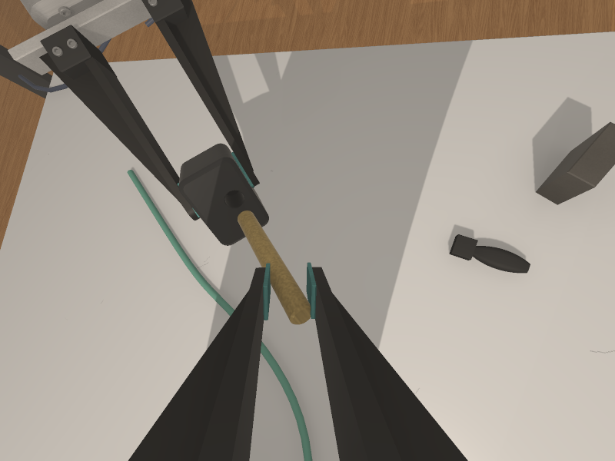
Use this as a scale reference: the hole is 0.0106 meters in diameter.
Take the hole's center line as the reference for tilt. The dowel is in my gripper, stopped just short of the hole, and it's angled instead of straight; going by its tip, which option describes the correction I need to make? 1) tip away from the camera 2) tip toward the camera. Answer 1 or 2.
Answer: 1
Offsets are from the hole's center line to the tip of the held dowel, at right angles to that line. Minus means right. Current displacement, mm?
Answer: -2.3 mm
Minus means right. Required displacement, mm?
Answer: 2.3 mm
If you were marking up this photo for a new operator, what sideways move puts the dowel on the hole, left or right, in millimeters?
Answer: Left, 2.3 mm
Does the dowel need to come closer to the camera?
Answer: Yes.
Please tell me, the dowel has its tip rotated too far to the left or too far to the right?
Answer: Too far to the left.
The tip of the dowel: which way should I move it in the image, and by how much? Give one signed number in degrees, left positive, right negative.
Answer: -6°
